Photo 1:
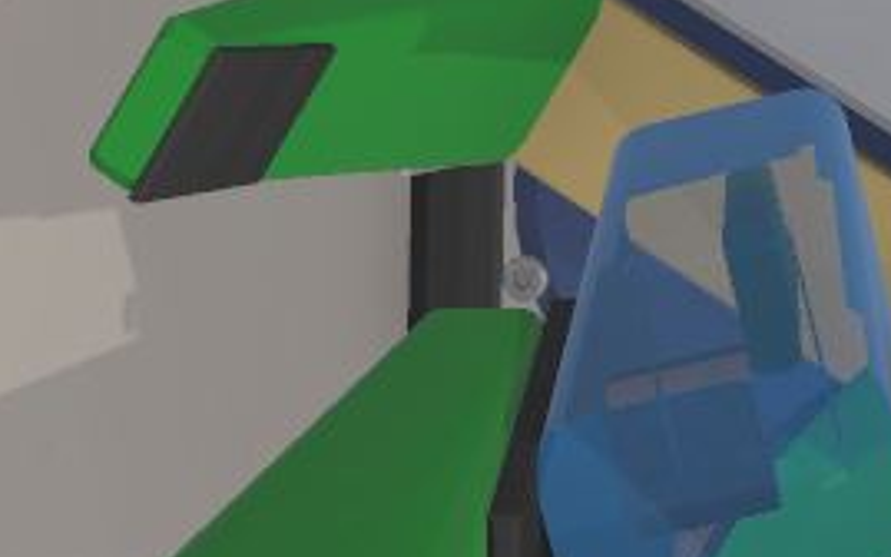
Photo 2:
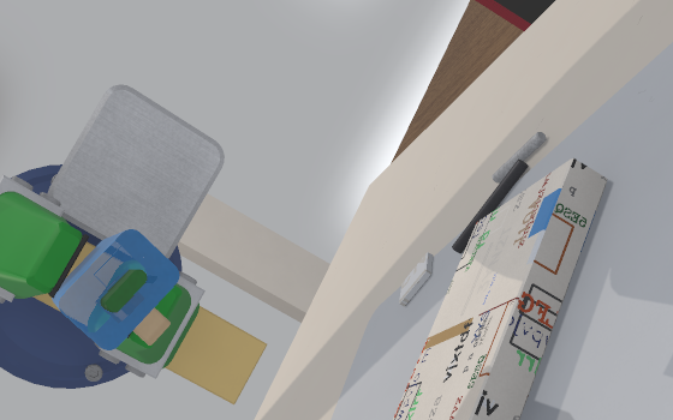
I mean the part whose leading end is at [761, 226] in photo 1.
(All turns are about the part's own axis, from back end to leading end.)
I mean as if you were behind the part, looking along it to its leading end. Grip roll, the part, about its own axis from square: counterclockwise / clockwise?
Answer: Counterclockwise
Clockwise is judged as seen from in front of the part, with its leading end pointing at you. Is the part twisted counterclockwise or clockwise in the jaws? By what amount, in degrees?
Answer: Clockwise, 14 deg
